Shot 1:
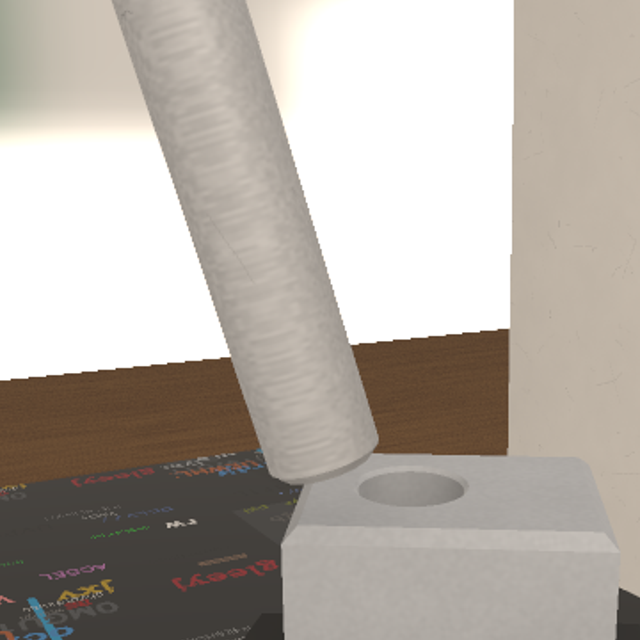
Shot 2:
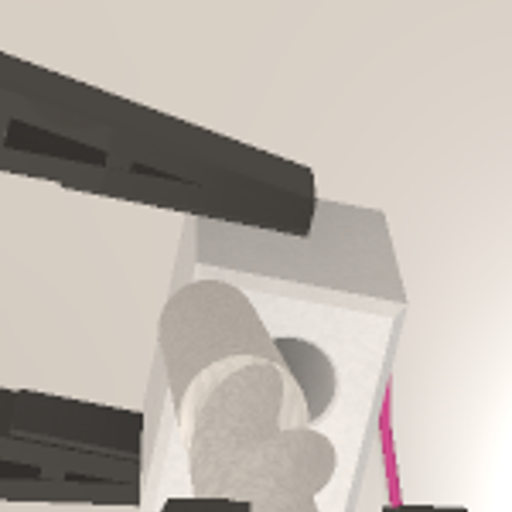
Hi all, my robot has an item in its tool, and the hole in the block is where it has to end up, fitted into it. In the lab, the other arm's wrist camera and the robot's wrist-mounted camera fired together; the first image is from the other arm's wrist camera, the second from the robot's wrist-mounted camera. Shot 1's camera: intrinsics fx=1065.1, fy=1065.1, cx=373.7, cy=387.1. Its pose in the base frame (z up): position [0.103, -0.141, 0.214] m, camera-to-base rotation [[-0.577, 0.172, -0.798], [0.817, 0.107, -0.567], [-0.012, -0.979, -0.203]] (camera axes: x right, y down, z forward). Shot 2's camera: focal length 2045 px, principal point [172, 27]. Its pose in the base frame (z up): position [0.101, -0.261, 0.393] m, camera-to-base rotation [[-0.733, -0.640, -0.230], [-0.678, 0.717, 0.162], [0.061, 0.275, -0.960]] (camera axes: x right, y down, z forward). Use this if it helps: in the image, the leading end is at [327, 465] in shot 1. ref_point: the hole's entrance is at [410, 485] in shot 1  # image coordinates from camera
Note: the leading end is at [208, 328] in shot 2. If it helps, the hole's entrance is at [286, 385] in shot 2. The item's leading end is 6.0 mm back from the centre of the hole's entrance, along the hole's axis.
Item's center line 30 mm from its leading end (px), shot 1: [230, 162]
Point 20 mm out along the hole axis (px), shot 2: [295, 469]
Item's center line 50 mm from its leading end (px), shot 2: [241, 415]
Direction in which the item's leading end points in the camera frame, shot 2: [-0.04, 0.00, 1.00]
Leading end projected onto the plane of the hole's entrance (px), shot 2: [207, 306]
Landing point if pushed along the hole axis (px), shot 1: [328, 522]
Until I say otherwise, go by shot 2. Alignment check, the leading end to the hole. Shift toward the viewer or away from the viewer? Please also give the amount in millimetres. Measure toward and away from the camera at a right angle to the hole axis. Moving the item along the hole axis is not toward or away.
Away, 10.4 mm
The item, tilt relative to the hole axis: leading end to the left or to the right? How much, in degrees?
Left, 4°
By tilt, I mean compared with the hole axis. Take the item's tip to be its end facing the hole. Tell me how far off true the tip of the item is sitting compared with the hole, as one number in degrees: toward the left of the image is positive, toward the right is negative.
4°
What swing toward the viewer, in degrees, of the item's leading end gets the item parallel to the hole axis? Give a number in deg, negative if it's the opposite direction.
15
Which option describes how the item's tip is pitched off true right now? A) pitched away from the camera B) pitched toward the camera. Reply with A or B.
A
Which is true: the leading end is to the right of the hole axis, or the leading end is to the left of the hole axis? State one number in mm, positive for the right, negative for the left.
-8.3
